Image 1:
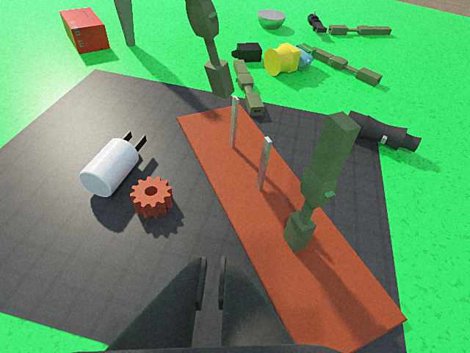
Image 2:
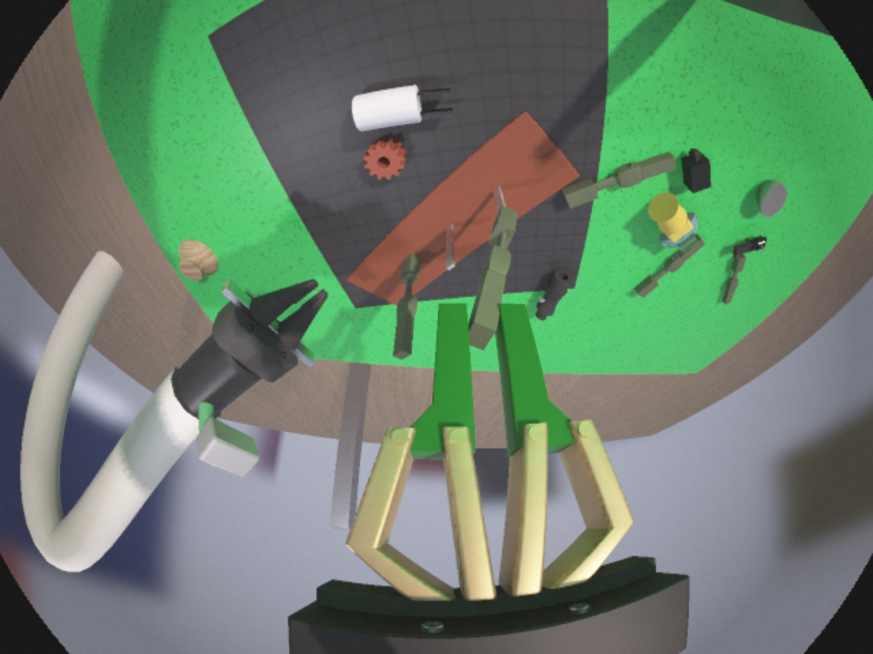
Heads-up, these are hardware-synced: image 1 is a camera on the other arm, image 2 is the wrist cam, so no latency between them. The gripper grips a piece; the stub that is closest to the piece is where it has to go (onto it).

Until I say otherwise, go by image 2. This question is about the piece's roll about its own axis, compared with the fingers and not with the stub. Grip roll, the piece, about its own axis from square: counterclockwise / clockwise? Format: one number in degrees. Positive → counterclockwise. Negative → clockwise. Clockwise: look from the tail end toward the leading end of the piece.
-15.2
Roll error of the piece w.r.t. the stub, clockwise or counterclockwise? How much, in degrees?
27.6 degrees counterclockwise
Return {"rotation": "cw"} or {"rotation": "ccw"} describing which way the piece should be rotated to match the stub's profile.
{"rotation": "cw"}
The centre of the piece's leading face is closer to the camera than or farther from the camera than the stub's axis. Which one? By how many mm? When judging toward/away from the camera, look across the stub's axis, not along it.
8.8 mm closer
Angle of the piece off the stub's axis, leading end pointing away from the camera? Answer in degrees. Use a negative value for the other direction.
14.0
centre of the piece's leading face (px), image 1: [223, 92]
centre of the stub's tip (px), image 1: [235, 97]
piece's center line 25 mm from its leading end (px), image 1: [215, 62]
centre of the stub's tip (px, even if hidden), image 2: [505, 227]
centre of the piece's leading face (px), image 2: [505, 218]
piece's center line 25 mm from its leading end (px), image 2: [501, 238]
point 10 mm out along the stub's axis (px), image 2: [508, 238]
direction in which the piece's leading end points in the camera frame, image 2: [0.27, -0.70, 0.66]
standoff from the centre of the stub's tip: 2.1 mm
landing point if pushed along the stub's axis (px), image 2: [504, 216]
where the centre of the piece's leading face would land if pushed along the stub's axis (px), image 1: [223, 95]
